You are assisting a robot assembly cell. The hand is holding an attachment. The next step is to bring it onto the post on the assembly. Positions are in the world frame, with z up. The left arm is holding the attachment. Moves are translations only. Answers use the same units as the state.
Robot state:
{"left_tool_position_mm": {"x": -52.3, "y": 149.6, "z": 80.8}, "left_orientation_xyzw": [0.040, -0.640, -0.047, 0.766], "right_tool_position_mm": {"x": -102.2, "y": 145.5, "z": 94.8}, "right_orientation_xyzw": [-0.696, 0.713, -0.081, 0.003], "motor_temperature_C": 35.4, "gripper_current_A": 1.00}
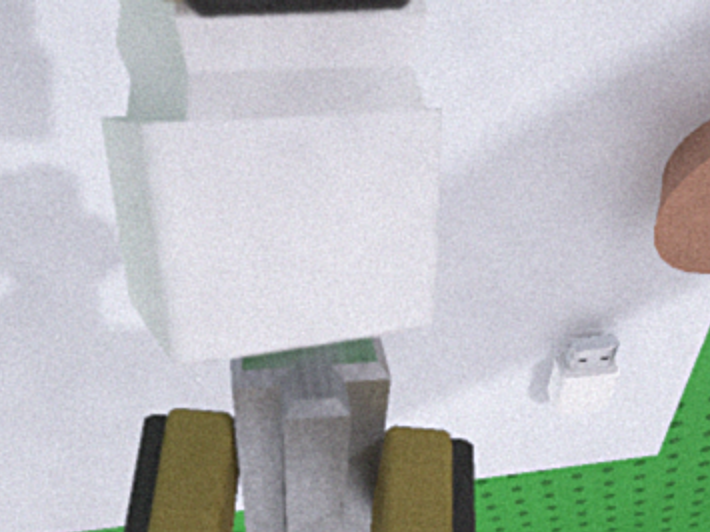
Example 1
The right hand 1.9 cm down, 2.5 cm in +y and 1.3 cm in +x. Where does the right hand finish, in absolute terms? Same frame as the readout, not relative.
{"x": -89.2, "y": 170.5, "z": 75.8}
